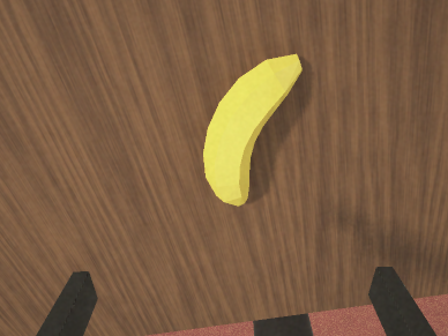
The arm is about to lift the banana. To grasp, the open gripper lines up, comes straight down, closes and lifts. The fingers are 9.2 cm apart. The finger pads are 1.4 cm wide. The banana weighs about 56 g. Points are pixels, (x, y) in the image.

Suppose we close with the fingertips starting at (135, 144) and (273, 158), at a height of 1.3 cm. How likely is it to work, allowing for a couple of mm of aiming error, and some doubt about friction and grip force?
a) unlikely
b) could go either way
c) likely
b
